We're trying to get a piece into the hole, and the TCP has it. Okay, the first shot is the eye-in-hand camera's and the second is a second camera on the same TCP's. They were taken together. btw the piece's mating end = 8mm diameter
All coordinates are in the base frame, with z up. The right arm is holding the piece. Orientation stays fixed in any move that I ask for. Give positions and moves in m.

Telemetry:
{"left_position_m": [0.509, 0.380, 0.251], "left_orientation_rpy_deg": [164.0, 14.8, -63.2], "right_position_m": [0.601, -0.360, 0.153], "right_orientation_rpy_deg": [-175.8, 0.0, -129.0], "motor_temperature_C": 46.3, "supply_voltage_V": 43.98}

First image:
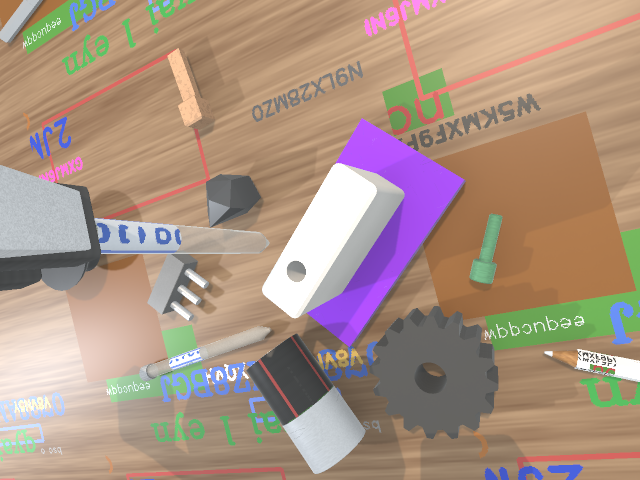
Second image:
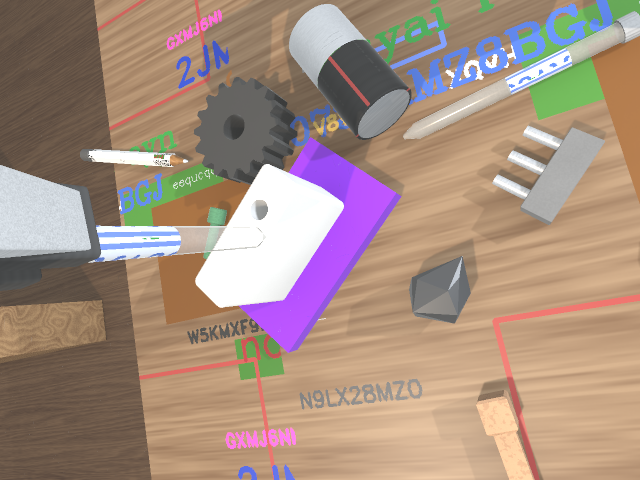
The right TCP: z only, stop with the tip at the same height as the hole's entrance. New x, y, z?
[0.601, -0.360, 0.145]
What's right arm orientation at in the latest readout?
[-175.8, 0.0, -129.0]
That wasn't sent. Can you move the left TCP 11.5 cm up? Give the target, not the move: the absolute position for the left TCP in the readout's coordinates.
[0.509, 0.380, 0.366]
